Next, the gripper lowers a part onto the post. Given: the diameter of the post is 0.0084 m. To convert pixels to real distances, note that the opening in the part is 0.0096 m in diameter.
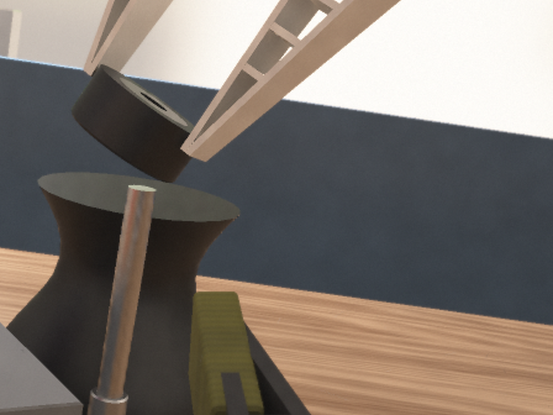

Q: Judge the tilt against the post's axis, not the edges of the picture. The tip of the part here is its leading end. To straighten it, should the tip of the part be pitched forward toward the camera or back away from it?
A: The tip should be pitched forward toward the camera.
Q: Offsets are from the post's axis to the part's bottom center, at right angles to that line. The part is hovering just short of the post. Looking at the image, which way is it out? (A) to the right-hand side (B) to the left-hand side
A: B
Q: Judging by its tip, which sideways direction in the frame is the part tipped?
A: Left
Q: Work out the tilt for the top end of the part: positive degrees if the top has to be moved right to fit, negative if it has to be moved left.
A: -26°
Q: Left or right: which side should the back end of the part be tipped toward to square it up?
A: Left
